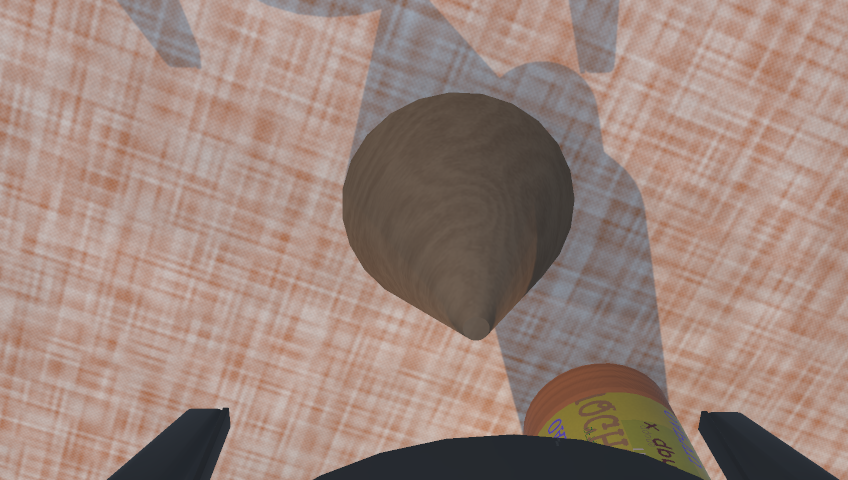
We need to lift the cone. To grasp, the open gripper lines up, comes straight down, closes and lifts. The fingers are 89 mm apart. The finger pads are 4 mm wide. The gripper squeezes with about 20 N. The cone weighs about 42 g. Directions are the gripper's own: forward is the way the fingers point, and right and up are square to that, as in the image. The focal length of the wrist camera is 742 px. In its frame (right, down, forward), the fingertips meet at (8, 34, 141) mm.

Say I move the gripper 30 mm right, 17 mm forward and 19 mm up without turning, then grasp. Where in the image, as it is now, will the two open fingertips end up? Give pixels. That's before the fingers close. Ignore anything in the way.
(393, 288) and (833, 292)

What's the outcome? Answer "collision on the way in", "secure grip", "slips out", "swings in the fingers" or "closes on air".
secure grip
